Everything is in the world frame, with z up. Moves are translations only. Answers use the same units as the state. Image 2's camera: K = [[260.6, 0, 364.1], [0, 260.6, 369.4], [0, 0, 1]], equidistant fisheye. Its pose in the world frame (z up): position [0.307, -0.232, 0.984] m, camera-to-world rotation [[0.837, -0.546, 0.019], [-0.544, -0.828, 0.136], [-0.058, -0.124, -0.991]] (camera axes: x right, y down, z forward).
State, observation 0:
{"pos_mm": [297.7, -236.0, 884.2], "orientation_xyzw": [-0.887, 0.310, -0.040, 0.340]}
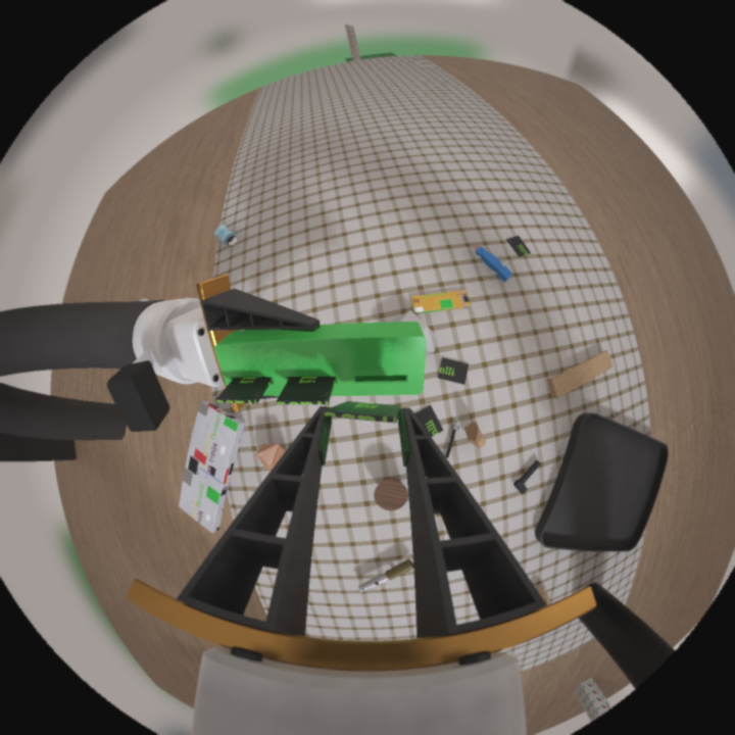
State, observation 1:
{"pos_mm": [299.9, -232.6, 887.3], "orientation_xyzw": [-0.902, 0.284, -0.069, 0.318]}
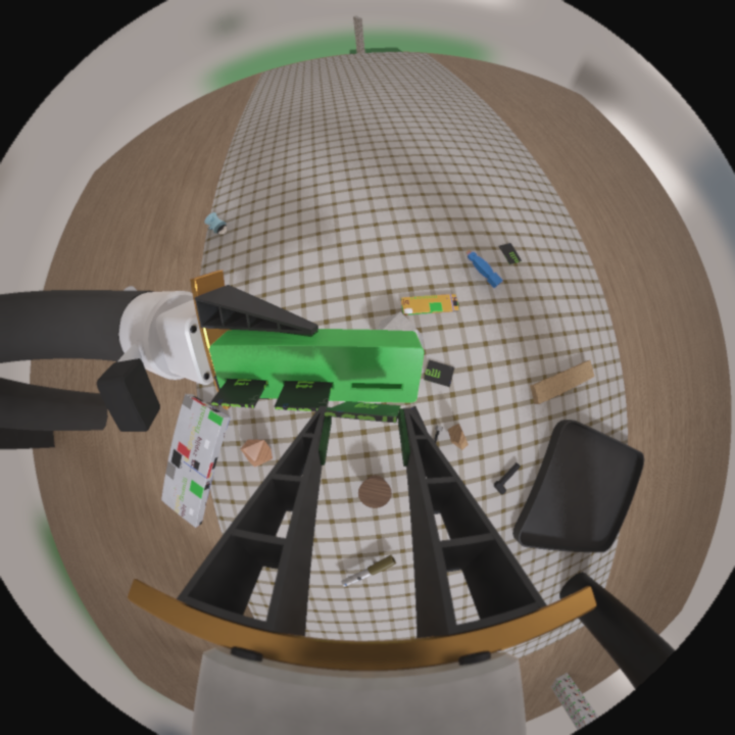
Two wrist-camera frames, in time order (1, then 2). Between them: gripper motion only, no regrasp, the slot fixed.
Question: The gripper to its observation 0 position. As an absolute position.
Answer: [297.7, -236.0, 884.2]
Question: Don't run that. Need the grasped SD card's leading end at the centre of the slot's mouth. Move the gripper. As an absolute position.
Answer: [306.0, -225.8, 874.8]
